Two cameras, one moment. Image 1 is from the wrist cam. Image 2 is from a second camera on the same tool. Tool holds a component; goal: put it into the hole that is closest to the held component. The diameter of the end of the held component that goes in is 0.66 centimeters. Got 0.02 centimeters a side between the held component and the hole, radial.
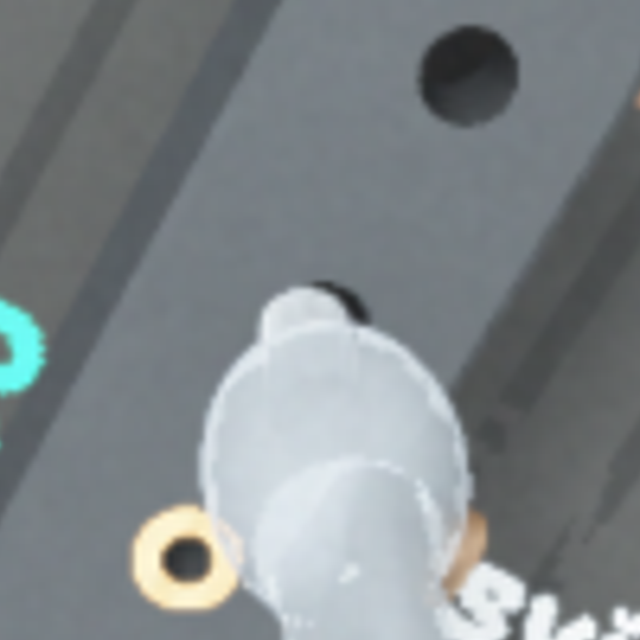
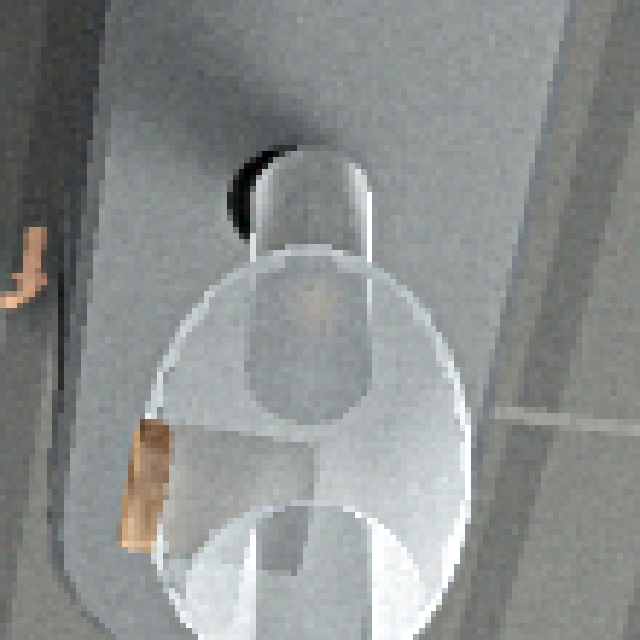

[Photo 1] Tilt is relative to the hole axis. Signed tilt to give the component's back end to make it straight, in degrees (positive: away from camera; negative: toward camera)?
-2°
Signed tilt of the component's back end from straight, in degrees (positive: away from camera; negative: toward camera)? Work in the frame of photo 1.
+2°
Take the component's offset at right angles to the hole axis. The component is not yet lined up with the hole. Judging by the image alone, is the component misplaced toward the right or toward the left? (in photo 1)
Toward the left
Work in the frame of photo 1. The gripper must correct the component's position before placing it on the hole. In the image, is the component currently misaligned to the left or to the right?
To the left
